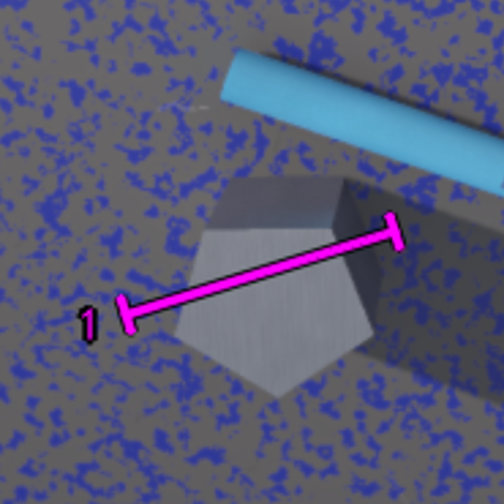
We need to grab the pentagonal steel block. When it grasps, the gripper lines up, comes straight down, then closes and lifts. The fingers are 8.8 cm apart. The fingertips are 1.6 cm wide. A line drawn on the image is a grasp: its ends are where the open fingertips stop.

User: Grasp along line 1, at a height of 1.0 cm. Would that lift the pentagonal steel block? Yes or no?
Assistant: Yes
